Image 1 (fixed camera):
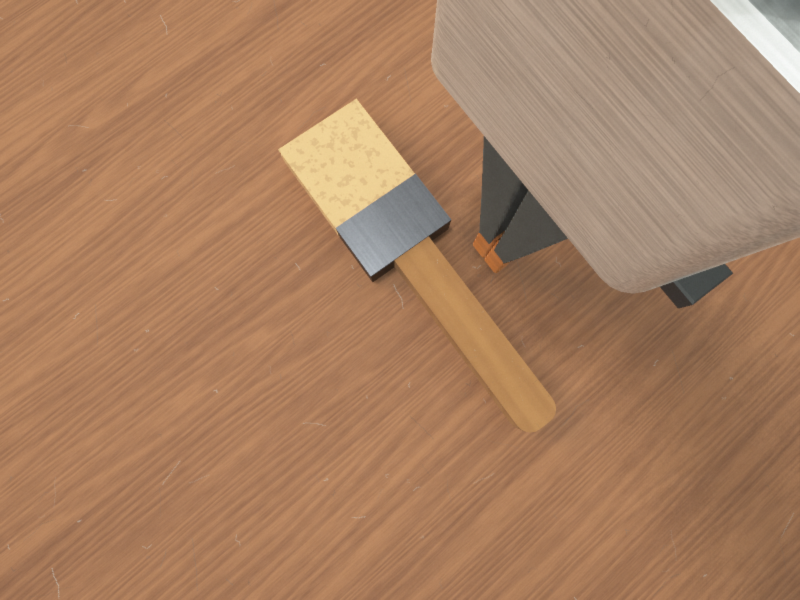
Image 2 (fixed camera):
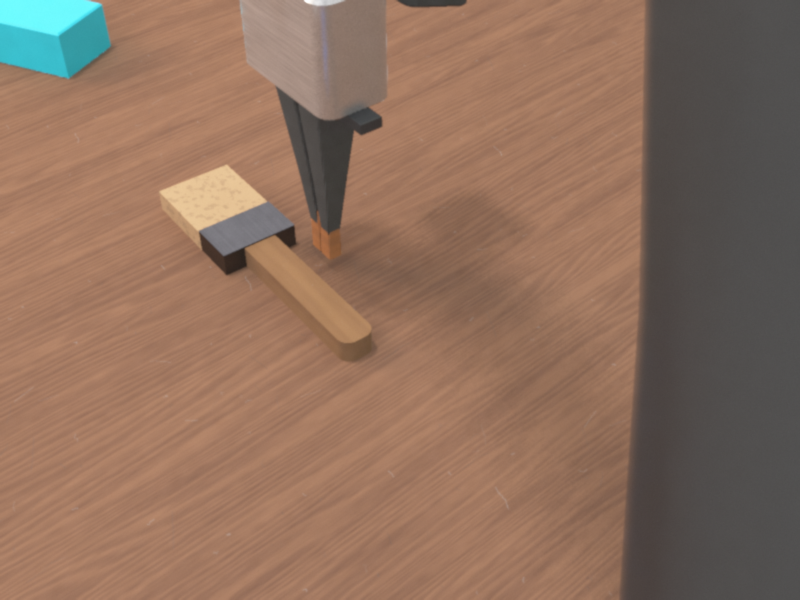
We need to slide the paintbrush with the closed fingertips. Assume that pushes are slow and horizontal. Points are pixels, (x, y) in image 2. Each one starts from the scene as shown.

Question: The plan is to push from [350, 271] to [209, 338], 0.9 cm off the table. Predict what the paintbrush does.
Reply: It slides, and turns clockwise by about 40° (seen from above).

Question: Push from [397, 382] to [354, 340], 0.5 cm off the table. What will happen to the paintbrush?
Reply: It slides along with almost no turn.

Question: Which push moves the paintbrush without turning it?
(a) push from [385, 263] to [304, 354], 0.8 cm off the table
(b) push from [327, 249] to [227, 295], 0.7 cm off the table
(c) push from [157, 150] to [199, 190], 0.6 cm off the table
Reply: (c)
